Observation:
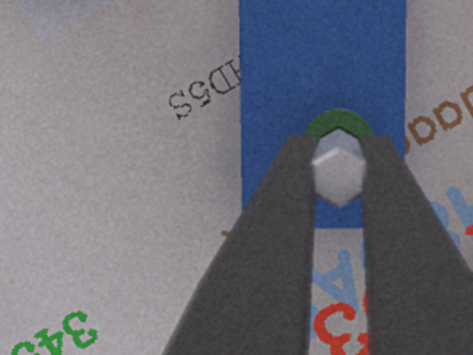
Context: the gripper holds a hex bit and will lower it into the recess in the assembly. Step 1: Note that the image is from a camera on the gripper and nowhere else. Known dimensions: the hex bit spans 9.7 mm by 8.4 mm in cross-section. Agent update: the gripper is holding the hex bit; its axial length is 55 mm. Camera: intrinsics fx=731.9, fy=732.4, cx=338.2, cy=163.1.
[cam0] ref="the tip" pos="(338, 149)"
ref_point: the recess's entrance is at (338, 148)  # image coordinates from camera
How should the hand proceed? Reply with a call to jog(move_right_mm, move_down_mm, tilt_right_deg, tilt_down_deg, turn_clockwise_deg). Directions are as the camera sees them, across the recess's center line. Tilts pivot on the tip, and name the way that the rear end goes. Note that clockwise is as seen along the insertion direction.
jog(0.0, 0.0, 0, 0, 0)
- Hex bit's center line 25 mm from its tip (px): (338, 159)
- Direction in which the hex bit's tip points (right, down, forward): [0.00, -0.10, 0.99]
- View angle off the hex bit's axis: 5 degrees
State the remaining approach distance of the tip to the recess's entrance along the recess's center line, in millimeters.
Hard to tell when looking along the axis: about 1 to 19 mm. A look from the side would help.
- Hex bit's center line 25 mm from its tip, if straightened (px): (337, 159)
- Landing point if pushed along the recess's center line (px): (338, 147)
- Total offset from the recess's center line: 0.0 mm
